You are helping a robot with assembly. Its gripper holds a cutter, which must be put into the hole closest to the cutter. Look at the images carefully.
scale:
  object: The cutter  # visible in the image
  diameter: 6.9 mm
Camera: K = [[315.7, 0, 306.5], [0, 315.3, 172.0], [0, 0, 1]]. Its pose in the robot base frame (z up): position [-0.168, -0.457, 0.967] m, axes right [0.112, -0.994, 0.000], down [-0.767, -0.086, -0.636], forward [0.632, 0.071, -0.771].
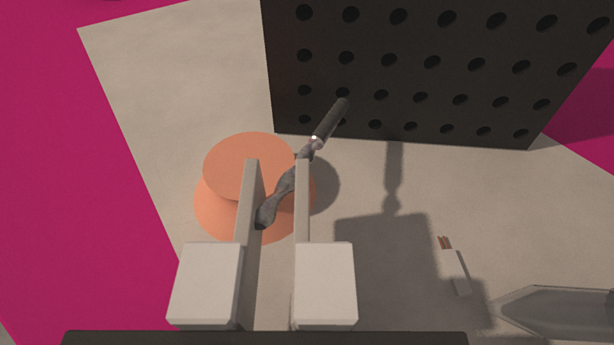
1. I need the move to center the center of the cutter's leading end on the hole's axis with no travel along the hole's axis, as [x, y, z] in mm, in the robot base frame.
[0.0, 0.5, 0.3]

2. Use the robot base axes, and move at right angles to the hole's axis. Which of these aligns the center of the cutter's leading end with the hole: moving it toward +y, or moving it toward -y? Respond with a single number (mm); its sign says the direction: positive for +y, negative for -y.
0.5

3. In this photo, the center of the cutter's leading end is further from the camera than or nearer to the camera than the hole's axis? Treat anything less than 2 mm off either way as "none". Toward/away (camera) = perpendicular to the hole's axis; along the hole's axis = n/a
none
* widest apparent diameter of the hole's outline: 15 px
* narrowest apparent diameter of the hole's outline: 12 px
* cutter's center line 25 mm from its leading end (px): (327, 126)

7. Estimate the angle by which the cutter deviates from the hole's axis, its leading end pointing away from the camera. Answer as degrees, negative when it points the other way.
12

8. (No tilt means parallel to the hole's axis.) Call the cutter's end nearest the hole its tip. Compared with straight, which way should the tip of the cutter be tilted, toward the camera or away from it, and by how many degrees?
Toward the camera, 12°

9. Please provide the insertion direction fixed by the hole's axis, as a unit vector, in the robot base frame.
[1.00, 0.01, 0.00]
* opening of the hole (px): (342, 93)

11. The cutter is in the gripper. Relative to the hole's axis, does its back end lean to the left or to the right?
left

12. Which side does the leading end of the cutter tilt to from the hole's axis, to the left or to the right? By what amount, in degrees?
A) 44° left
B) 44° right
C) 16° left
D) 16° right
D

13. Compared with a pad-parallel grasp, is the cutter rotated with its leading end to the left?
no
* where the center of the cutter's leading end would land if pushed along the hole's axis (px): (343, 93)
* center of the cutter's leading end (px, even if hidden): (343, 103)
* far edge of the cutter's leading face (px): (342, 108)
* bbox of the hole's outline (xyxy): [335, 86, 350, 99]
